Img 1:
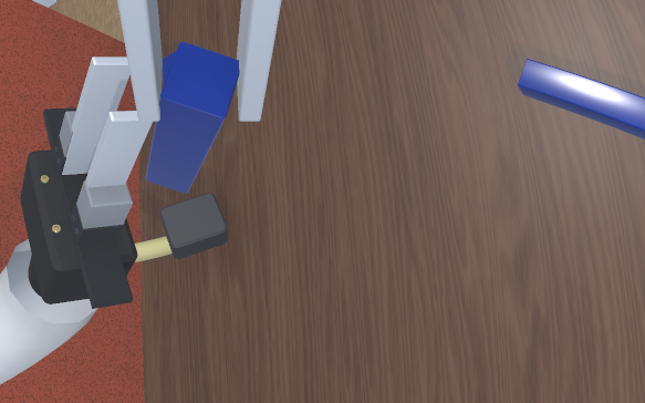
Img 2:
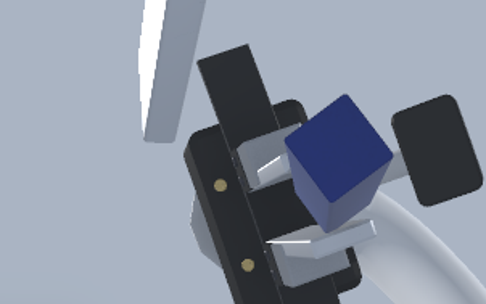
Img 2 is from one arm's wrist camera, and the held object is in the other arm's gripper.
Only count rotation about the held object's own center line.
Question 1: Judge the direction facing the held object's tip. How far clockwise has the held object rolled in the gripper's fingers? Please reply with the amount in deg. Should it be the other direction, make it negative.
-17

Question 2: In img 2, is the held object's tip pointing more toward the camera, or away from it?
toward

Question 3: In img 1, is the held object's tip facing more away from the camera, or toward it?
away
